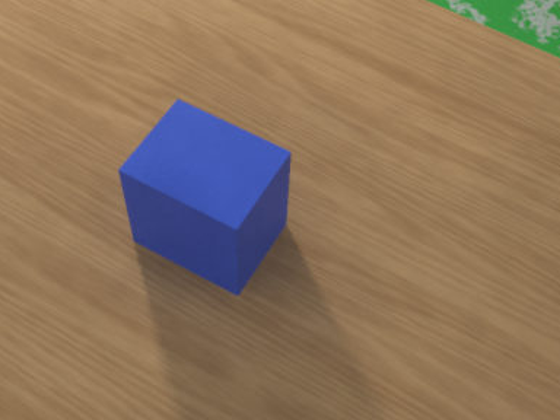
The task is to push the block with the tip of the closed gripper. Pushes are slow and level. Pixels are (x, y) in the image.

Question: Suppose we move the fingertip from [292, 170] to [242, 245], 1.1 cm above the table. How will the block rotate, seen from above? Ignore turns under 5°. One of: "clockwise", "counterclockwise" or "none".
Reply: clockwise
